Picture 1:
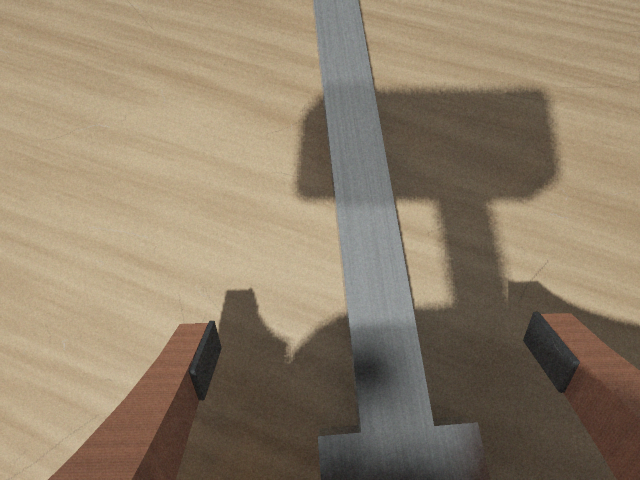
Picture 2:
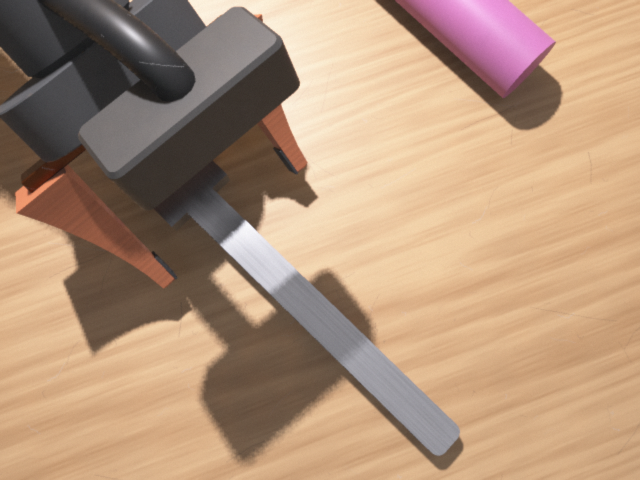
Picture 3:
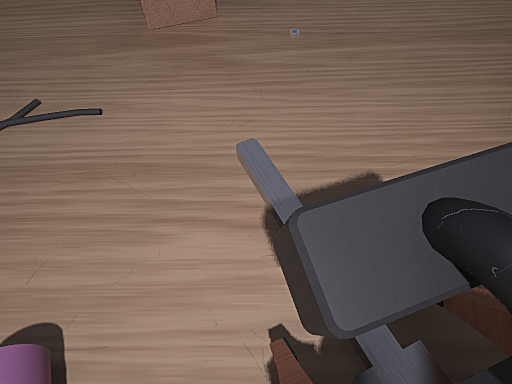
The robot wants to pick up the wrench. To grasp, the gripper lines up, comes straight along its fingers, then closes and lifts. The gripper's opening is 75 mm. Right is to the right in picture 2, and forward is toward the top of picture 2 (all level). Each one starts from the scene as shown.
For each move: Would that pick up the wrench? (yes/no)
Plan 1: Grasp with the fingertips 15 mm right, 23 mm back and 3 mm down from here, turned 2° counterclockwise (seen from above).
no
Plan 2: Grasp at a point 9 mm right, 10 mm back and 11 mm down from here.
yes
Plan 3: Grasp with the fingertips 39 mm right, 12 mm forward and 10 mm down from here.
no
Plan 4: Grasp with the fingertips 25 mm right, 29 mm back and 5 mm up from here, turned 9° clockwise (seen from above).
no
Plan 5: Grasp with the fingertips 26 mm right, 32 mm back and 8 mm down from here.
yes
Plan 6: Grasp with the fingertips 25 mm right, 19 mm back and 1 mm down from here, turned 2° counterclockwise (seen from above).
no
